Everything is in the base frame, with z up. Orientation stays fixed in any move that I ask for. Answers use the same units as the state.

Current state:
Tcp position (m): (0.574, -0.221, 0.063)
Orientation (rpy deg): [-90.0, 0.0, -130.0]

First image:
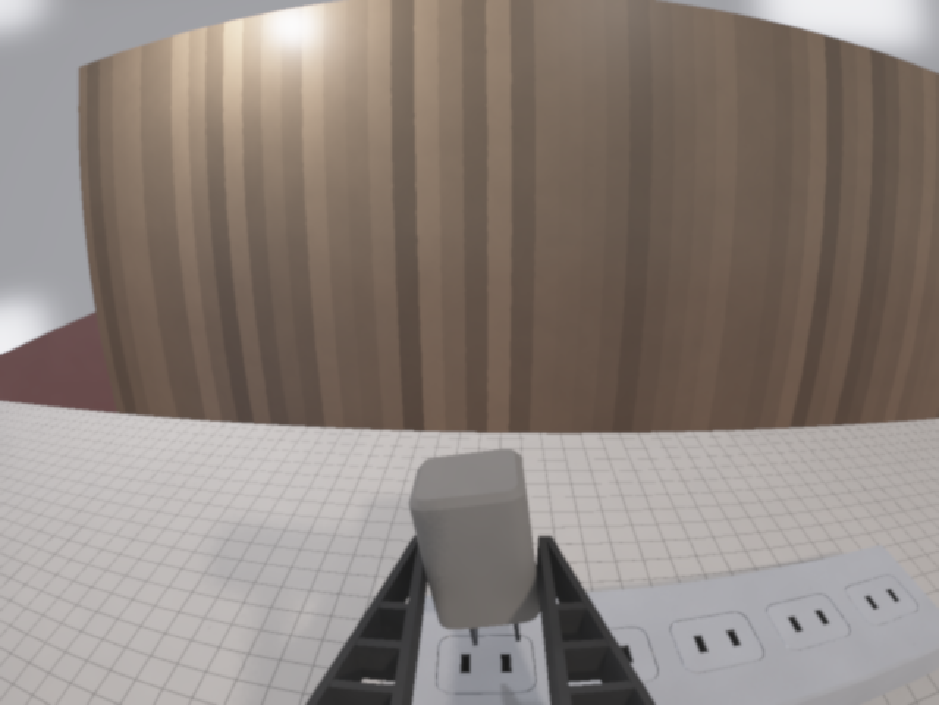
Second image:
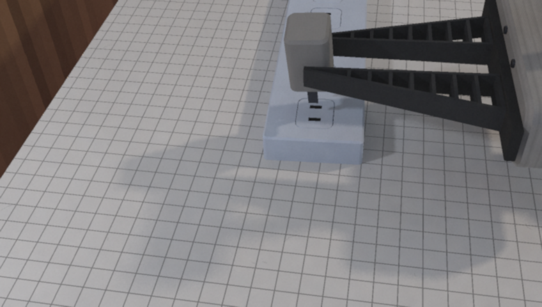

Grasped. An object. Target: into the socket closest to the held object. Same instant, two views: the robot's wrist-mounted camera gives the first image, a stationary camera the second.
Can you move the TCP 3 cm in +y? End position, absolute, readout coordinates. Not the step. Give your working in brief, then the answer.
Now at (0.574, -0.221, 0.063)
Move by (0.000, 0.030, 0.000)
x: 0.574 + 0.000 = 0.574
y: -0.221 + 0.030 = -0.191
z: 0.063 + 0.000 = 0.063
=> (0.574, -0.191, 0.063)

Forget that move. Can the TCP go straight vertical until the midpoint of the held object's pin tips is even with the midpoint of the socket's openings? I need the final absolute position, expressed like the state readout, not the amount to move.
(0.574, -0.221, 0.051)
